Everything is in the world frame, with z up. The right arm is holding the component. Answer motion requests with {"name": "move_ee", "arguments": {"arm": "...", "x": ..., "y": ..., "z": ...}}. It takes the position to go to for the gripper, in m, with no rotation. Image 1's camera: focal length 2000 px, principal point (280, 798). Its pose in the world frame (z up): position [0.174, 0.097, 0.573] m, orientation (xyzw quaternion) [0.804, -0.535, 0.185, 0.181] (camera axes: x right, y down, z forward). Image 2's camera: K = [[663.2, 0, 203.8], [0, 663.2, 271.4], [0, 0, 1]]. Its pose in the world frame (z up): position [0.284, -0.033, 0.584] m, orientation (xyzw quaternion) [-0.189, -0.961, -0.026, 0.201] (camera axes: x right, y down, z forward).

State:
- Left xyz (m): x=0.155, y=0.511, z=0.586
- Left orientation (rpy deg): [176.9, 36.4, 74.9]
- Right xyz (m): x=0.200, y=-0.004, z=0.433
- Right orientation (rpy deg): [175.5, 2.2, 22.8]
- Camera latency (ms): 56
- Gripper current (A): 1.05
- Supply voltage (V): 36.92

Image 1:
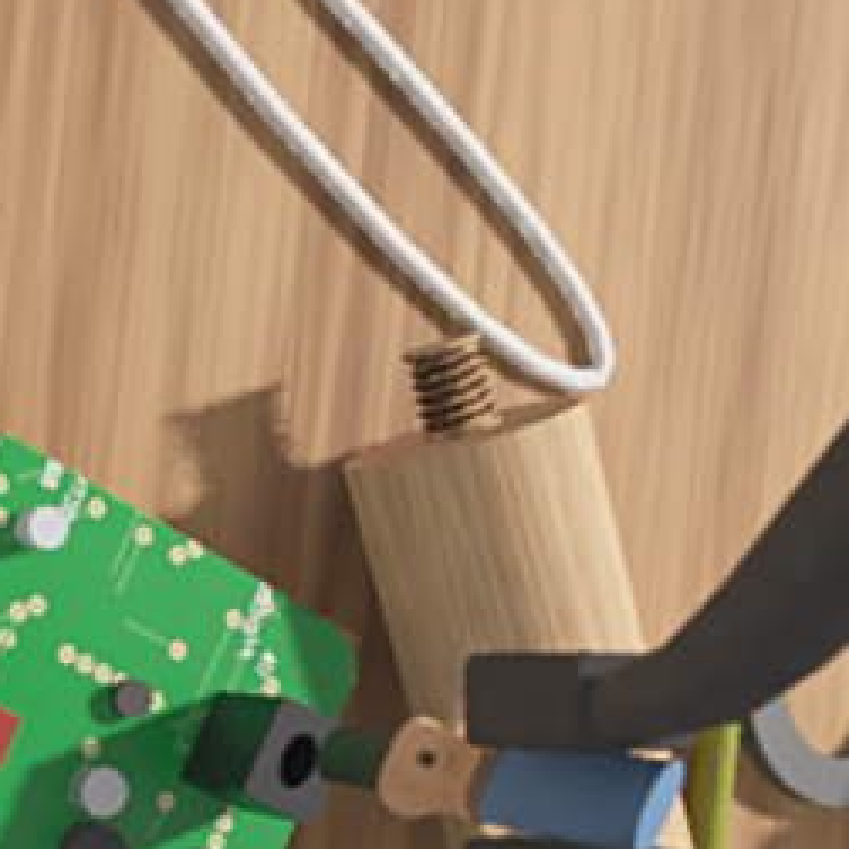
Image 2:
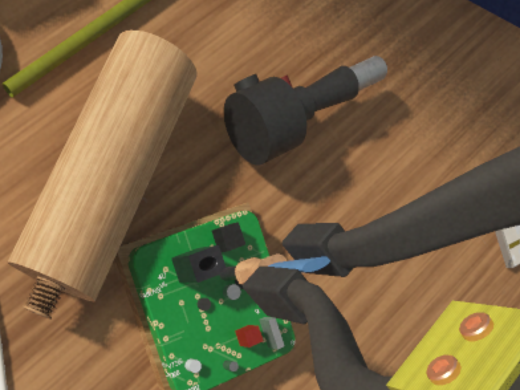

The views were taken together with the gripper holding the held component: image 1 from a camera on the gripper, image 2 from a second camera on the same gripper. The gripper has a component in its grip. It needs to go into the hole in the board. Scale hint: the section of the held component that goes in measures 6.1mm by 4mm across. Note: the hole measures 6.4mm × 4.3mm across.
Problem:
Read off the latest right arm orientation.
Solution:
[175.5, 2.2, 22.8]

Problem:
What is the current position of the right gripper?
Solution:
x=0.200, y=-0.004, z=0.433

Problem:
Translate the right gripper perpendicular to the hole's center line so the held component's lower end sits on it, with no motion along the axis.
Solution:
{"name": "move_ee", "arguments": {"arm": "right", "x": 0.200, "y": -0.008, "z": 0.433}}
